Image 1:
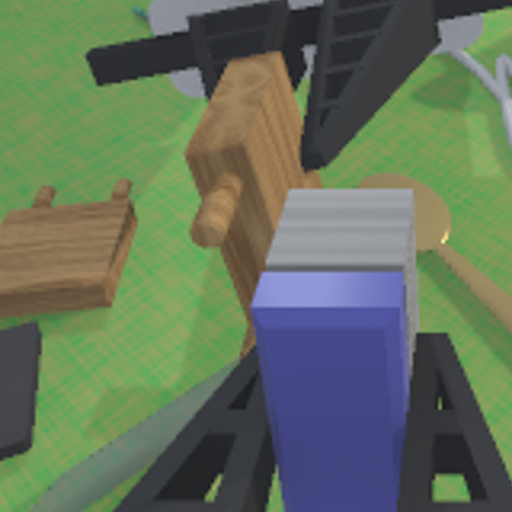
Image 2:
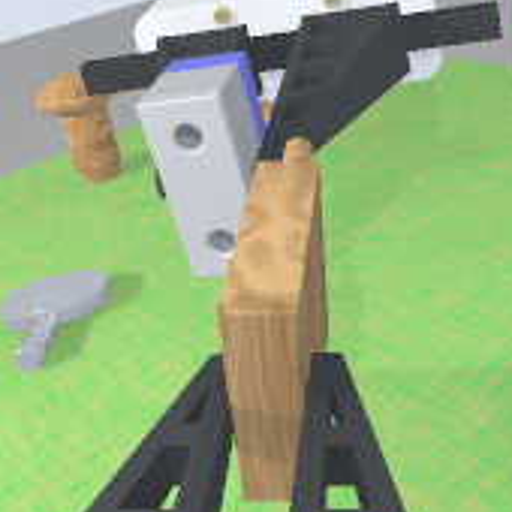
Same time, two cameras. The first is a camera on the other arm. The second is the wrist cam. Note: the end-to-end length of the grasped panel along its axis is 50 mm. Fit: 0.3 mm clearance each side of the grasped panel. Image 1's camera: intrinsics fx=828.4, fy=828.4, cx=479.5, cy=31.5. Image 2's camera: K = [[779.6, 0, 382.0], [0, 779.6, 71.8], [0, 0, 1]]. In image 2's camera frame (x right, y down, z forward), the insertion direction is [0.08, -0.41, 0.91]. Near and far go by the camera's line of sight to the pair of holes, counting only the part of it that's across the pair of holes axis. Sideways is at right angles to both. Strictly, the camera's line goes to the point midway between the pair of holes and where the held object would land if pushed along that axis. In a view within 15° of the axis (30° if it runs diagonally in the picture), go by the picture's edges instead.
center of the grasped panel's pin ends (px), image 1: (231, 301)
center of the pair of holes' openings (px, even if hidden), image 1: (361, 301)
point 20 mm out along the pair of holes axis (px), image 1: (376, 216)
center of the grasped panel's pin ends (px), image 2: (303, 201)
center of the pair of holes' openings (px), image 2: (205, 192)
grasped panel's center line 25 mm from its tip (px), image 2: (288, 289)
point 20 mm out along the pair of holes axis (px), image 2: (173, 253)
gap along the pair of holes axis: 3.0 mm
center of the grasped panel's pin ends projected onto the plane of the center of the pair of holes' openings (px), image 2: (305, 193)
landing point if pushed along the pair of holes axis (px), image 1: (226, 316)
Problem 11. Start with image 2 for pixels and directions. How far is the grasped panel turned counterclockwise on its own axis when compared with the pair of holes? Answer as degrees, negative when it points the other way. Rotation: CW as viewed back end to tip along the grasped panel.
-10
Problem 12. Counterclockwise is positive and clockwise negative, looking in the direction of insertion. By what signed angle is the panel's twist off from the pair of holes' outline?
-10°
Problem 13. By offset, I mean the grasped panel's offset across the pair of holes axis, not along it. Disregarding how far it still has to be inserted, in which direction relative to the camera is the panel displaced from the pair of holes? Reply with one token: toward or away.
toward
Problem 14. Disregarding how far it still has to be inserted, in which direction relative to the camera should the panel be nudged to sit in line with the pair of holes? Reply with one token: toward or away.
away
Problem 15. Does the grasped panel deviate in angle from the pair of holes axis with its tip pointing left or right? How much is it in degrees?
5 degrees left
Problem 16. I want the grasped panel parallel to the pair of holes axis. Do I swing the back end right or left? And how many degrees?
5 degrees left
